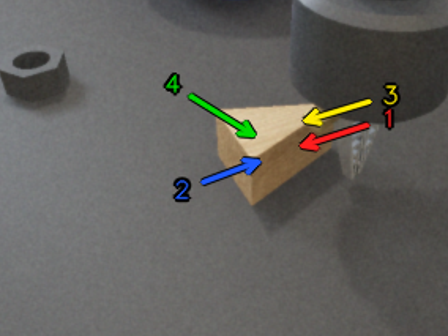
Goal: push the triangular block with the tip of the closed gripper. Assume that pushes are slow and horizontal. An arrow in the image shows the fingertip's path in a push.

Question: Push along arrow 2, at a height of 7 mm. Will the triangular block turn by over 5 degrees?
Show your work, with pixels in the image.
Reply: The push goes from (203, 182) to (257, 161).
In the image, it goes mostly right.
The center of mass is at (268, 146). Projected to the push's height, it's at (268, 159).
The push's line passes through the center of mass.
Pushing right, through the center of mass, slides it with almost no turn.
Answer: No.
